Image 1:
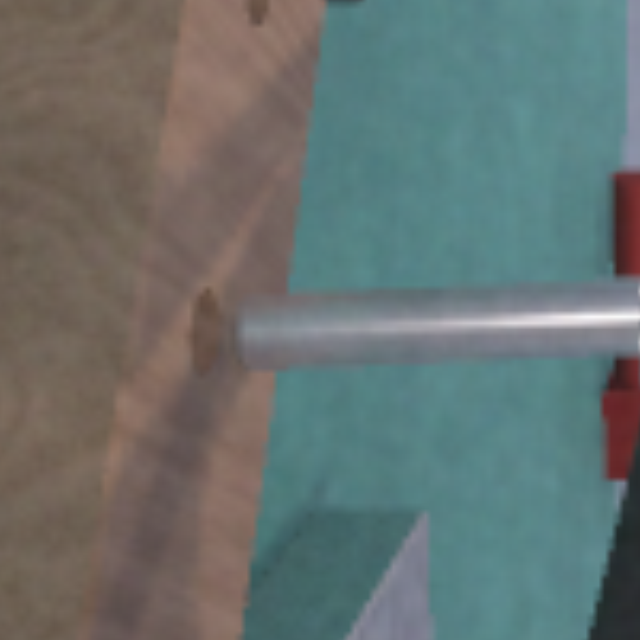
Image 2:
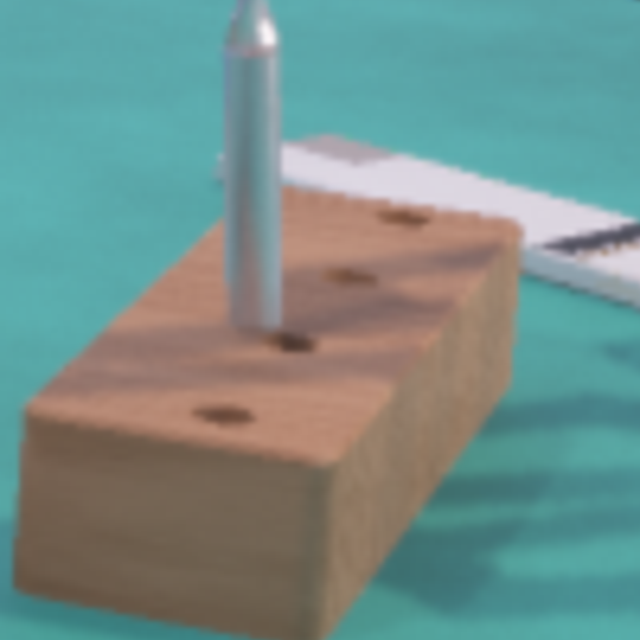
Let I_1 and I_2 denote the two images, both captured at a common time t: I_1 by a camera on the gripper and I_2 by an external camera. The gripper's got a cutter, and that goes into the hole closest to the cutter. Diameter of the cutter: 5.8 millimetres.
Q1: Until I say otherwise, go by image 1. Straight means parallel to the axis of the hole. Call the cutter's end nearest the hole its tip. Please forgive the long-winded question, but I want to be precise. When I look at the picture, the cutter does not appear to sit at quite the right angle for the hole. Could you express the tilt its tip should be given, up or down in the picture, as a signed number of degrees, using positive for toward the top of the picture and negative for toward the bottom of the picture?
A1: +3°
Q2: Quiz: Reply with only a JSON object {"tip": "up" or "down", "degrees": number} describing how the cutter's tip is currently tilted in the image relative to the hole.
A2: {"tip": "down", "degrees": 3}
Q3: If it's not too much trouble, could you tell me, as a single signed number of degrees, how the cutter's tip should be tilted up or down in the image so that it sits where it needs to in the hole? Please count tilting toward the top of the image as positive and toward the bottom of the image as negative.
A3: +3°
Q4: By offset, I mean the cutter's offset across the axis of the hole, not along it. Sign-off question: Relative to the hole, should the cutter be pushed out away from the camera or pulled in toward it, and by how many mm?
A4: In toward the camera, 4 mm
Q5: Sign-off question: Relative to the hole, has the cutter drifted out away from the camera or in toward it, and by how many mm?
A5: Out away from the camera, 4 mm
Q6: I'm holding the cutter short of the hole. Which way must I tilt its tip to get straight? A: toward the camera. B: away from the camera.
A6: B
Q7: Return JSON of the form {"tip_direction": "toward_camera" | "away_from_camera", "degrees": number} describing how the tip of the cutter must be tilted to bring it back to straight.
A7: {"tip_direction": "away_from_camera", "degrees": 5}
